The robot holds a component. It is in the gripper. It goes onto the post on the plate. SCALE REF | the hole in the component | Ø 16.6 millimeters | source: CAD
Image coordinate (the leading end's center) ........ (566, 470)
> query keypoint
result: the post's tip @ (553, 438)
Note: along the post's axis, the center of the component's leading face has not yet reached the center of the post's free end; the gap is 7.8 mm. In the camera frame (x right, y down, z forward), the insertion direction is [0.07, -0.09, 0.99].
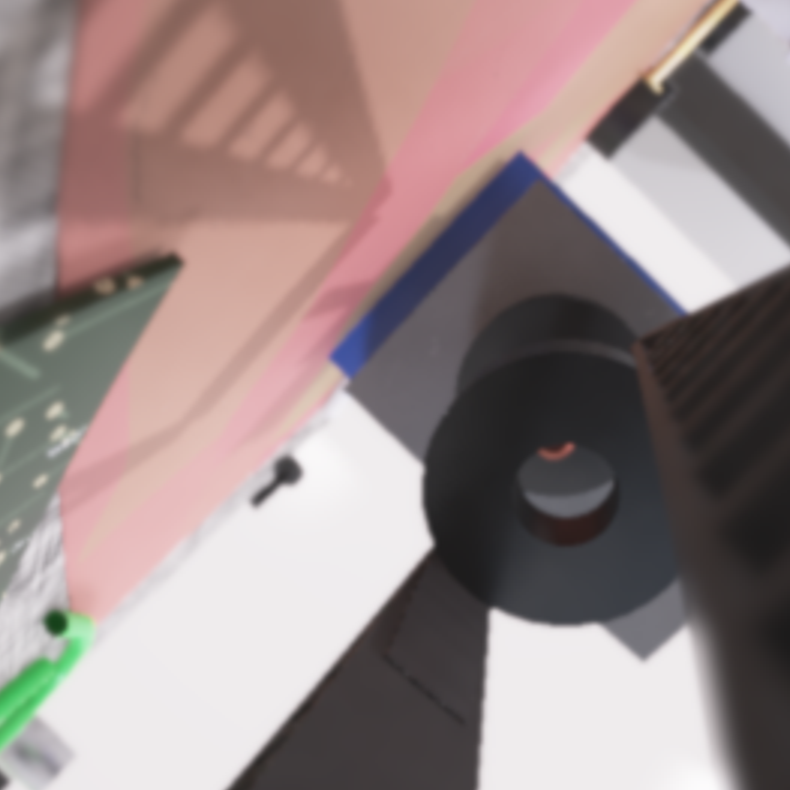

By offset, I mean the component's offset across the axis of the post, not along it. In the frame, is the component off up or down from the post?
down
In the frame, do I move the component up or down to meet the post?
up
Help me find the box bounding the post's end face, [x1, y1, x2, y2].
[537, 423, 568, 453]
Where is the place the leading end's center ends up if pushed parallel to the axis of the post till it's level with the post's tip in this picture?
(566, 458)
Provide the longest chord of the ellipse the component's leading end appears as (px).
262 px
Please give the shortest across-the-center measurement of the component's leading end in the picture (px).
250 px
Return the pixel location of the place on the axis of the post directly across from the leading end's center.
(552, 449)
